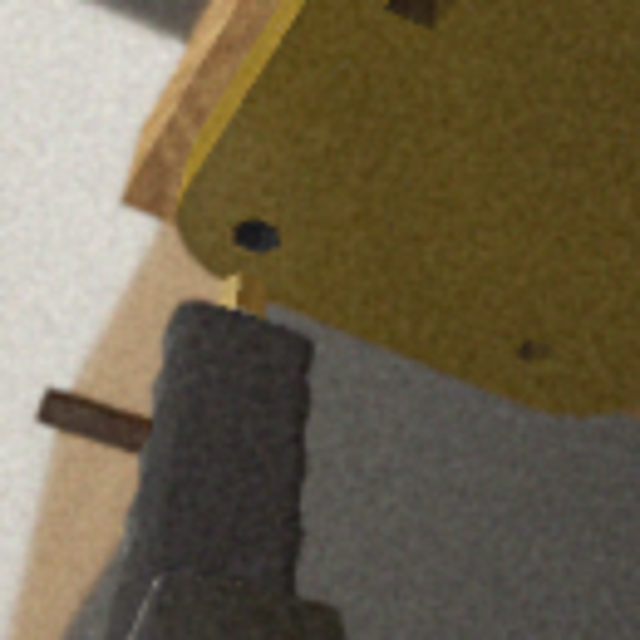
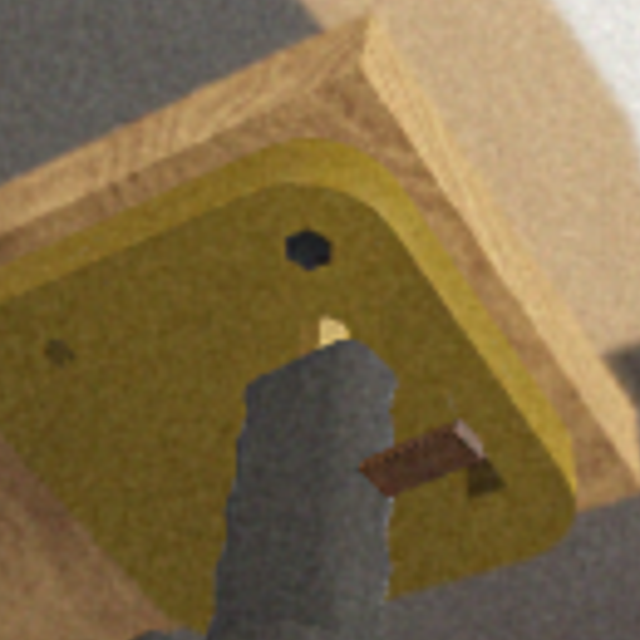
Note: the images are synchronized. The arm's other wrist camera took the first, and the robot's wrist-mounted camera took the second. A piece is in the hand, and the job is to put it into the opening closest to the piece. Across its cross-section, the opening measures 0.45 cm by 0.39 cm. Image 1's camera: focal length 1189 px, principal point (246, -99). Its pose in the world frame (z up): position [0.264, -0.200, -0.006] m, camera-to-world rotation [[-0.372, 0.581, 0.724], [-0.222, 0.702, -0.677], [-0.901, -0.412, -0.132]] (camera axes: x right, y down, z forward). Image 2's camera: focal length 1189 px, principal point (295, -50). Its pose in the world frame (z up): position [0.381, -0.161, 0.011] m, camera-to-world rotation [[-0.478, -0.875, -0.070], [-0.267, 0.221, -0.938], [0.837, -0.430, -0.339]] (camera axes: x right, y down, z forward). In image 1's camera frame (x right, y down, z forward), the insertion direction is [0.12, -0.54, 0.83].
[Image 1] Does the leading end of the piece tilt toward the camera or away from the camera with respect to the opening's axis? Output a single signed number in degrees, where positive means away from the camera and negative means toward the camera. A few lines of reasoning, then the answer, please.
If it were straight, the piece would be seen about 51° from end-on
It's seen about 47° from end-on
Its rear end leans 51 - 47 = 4° toward the camera, so its leading end points away from the camera
Answer: +4

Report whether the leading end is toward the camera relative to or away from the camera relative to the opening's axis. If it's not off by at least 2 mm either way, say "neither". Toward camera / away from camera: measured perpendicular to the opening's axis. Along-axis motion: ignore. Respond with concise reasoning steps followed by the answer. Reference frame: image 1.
Image 1: leading end at (244, 289), opening at (256, 236)
Image 2: leading end at (325, 333), opening at (308, 249)
Let g be the gap along the axis, d the offset away from image 1's camera, and s the offset to the right in image 1
s ≈ -0.3 mm
In image 1 it looks 4.0 mm out along the axis: 0.75 g + 0.66 d = 4.0
In image 2 it looks 5.9 mm out along the axis: 0.65 g - 0.38 d + 0.66 s = 5.9
Solving: g = 7.8 mm, d = -2.8 mm
Answer: Toward

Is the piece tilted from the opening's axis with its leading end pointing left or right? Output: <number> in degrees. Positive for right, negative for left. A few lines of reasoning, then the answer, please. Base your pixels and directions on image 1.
Leading end at (244, 289)
20 mm back along its center line: (212, 534)
If it were straight, that would be at (205, 545)
The difference has a component of 5.6 px right
At about 15.95 px/mm, that's 5.6 / 15.95 = 0.4 mm
Its rear end leans asin(0.4 / 20) = 1° that way, so its leading end points left
Answer: -1
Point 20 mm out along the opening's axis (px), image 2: (270, 445)
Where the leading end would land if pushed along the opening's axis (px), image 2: (336, 266)
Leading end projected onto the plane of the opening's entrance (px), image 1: (256, 213)

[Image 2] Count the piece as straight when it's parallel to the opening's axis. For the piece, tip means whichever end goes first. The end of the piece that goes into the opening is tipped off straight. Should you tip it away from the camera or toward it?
away
